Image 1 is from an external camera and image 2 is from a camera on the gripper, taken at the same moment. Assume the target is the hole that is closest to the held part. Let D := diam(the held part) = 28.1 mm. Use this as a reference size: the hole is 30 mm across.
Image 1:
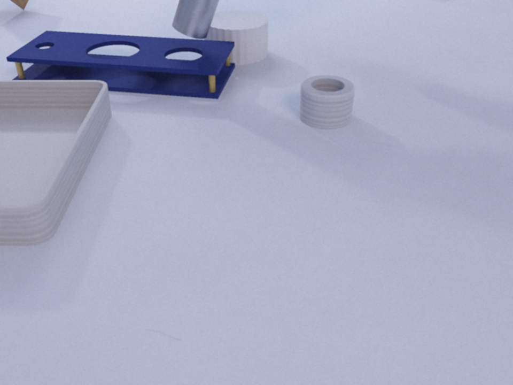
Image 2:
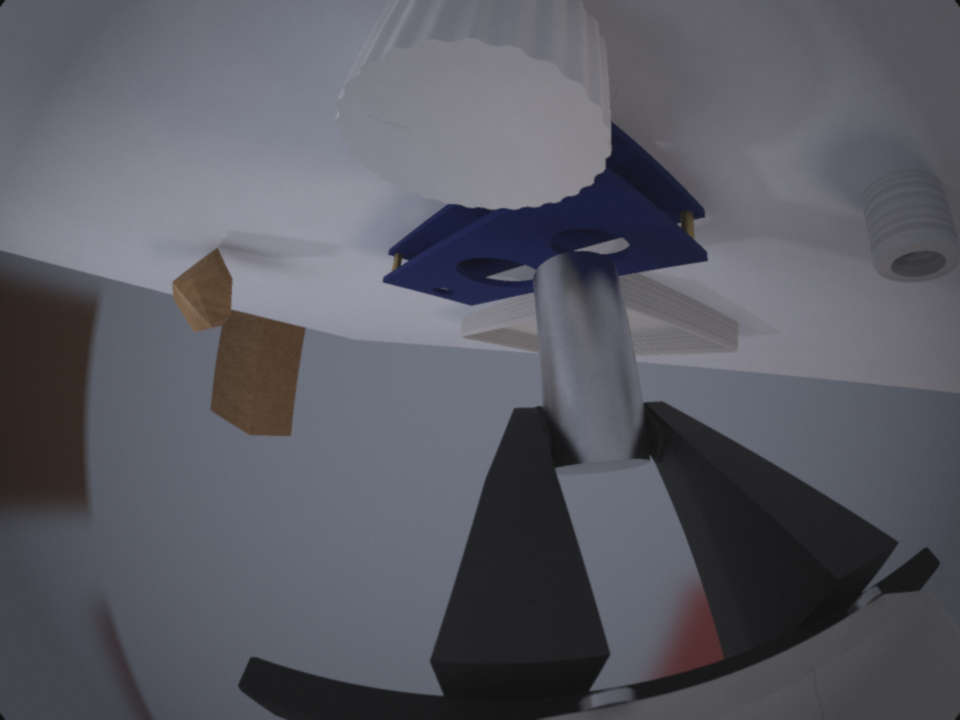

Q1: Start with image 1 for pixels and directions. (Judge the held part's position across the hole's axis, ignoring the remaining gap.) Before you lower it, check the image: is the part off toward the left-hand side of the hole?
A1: No
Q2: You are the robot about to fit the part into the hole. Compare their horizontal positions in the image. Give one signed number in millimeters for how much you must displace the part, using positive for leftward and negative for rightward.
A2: +5.8 mm
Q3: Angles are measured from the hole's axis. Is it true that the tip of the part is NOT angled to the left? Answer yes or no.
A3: no
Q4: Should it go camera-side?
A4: Yes.
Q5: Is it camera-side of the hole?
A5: No.
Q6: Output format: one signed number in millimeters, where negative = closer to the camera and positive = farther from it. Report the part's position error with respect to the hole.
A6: 8.2
